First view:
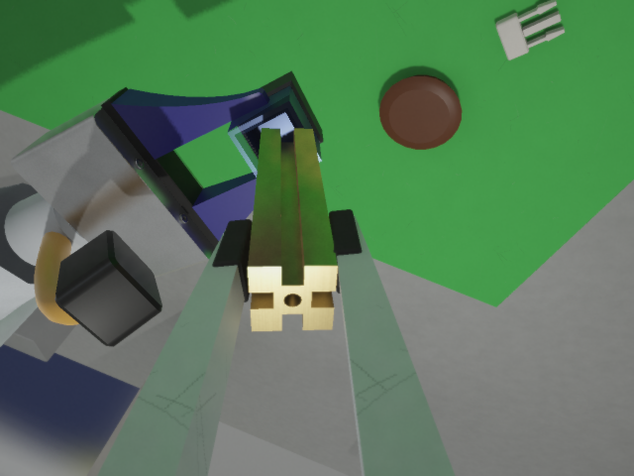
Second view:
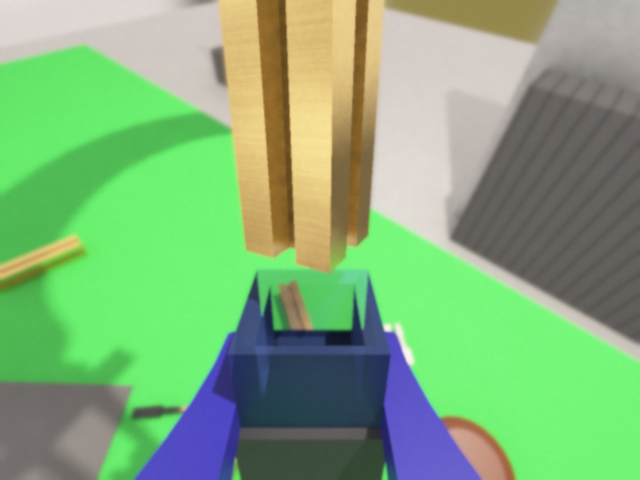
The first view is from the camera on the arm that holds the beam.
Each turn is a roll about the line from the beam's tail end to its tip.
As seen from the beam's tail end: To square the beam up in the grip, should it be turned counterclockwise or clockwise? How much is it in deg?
counterclockwise, 8°

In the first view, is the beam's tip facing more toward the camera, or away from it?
away

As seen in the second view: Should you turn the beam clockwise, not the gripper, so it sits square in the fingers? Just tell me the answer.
no

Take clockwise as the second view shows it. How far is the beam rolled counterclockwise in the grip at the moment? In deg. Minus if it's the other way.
-8
